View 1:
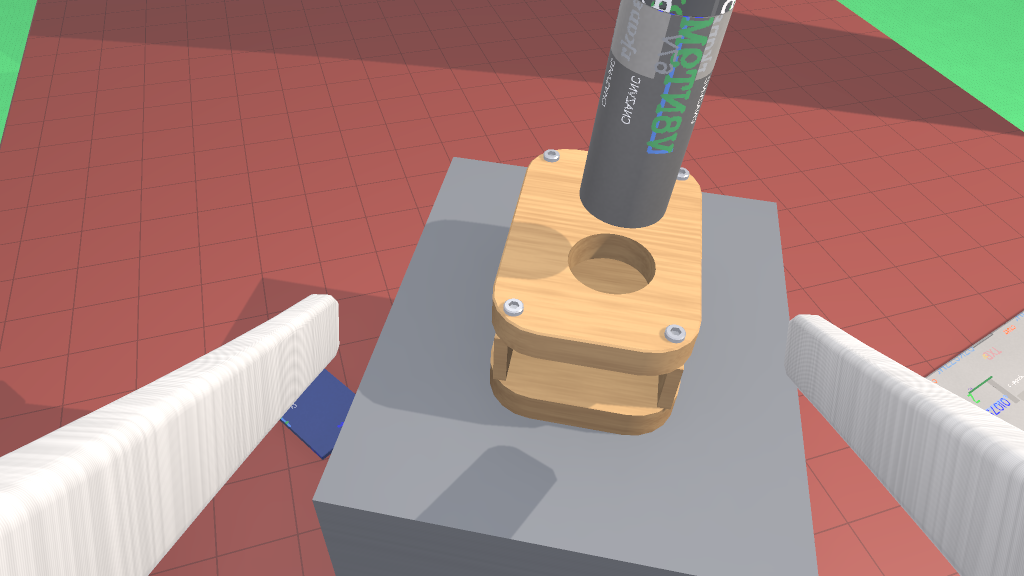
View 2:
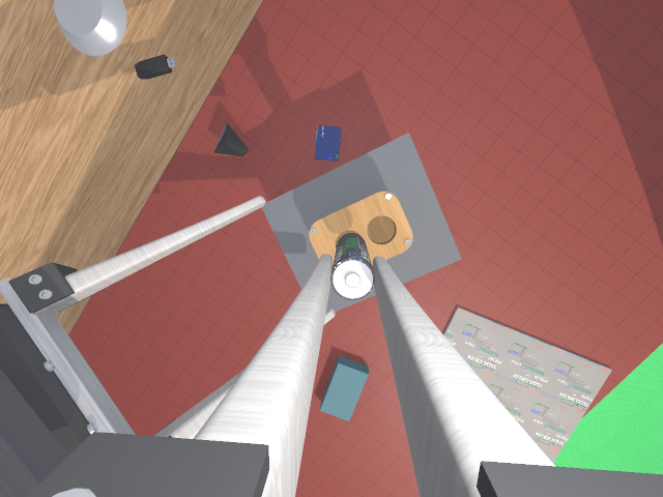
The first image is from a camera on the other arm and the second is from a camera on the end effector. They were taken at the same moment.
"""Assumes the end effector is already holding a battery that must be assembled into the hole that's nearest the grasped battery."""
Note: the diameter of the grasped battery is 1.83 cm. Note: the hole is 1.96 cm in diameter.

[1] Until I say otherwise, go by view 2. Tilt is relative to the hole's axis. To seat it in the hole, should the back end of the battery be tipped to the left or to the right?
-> left
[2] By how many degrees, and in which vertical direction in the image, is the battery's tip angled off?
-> 3° up
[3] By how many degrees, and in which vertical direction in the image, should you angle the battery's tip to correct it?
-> 3° down
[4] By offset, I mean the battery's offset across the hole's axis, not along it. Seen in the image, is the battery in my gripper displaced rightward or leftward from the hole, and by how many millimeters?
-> Rightward, 1.4 mm
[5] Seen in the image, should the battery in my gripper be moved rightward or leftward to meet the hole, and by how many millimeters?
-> Leftward, 1.4 mm
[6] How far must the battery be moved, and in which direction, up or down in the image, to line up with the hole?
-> 0.8 mm down
